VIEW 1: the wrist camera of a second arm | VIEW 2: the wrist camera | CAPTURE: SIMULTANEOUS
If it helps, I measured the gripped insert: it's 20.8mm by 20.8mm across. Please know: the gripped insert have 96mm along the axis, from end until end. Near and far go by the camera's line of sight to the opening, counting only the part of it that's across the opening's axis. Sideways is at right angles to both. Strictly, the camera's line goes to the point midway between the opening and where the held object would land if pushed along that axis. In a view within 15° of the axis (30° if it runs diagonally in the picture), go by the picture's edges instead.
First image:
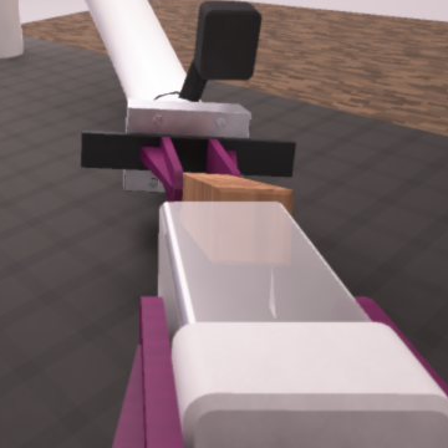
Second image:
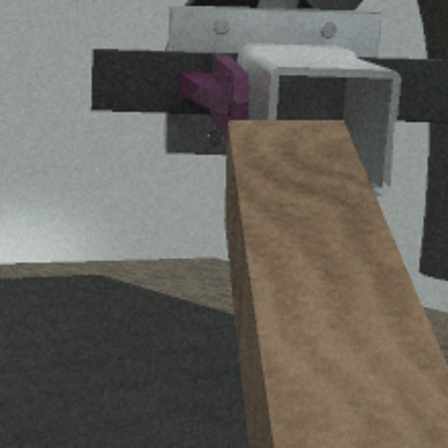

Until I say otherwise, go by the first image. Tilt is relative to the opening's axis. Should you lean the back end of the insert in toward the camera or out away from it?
toward
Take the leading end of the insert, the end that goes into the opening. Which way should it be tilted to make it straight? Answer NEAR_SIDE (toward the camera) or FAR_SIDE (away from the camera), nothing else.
FAR_SIDE
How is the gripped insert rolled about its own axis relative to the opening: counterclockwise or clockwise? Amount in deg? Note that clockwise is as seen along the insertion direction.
counterclockwise, 2.6 deg
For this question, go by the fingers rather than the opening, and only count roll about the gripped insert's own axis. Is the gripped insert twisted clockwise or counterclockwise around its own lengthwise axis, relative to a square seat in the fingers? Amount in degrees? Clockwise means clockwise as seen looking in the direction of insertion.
clockwise, 0.3 deg
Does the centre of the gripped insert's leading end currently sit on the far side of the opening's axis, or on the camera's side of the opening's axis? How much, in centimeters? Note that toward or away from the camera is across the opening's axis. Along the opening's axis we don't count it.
far side, 0.92 cm
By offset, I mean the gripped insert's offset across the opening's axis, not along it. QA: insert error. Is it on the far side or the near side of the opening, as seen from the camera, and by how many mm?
Far side, 9.2 mm
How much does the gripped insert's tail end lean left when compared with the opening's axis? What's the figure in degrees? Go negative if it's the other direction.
6.4
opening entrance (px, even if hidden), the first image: [219, 258]
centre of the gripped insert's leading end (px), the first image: [253, 227]
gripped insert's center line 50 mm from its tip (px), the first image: [221, 208]
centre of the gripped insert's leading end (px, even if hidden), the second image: [281, 168]
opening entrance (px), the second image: [331, 132]
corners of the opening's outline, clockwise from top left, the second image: [279, 74], [392, 78], [382, 188], [271, 184]
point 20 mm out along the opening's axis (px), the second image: [350, 147]
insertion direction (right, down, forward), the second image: [0.06, -0.22, 0.97]
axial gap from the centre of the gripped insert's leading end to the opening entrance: 2.61 cm
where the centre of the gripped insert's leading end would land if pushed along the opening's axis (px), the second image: [265, 146]
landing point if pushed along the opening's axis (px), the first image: [280, 273]
